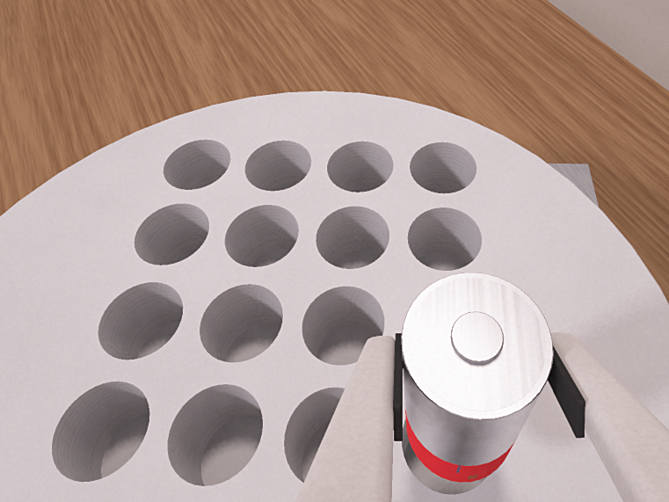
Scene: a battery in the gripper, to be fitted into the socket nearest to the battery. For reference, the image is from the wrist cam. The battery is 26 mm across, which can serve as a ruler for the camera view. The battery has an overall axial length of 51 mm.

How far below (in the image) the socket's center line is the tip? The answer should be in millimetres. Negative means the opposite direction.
3

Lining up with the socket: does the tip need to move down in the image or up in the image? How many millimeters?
up, 3 mm

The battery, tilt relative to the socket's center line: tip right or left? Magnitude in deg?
0 deg

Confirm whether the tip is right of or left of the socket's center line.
right

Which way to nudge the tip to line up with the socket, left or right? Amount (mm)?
left, 1 mm

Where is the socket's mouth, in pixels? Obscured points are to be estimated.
(449,439)

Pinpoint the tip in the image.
(459,421)

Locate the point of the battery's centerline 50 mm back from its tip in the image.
(476,338)

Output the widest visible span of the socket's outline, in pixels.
105 px

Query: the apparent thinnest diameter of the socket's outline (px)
94 px

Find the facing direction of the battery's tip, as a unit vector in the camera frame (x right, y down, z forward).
[0.02, 0.65, 0.76]

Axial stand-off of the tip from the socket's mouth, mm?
Unclear when looking along the axis: probably 15 to 34 mm. A look from the side would help.

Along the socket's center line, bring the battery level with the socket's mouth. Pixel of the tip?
(453,450)

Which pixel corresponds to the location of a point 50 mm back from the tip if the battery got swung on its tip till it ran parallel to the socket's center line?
(477,338)

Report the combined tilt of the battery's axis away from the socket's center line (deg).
0 deg
